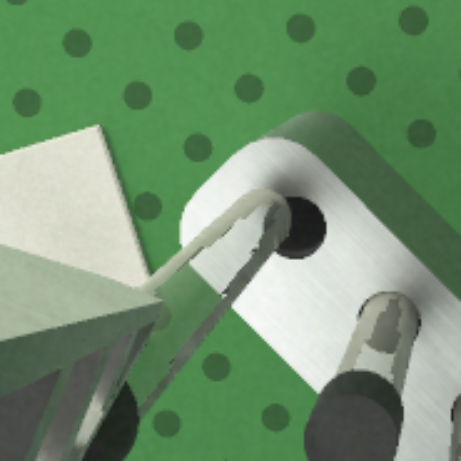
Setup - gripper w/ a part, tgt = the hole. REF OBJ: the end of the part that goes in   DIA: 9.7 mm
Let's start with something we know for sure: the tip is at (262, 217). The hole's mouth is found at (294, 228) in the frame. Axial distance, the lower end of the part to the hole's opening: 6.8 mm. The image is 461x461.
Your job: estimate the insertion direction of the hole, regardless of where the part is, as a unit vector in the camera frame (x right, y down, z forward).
[0.04, -0.09, 1.00]
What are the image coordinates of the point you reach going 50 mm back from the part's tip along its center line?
(185, 299)
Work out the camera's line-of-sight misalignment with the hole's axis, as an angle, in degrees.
14°
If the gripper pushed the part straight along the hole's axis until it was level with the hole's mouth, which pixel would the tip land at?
(270, 210)
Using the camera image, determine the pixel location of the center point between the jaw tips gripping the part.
(97, 390)
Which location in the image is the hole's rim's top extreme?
(294, 196)
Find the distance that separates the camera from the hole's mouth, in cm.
20.8 cm
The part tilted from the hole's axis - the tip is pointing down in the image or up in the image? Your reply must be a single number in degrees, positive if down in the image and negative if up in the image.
-1
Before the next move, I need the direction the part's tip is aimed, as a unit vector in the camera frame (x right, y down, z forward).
[0.04, -0.11, 0.99]
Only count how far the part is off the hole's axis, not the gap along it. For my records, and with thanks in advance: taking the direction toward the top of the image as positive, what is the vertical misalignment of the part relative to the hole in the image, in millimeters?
+3.0 mm
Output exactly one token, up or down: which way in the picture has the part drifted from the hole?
up
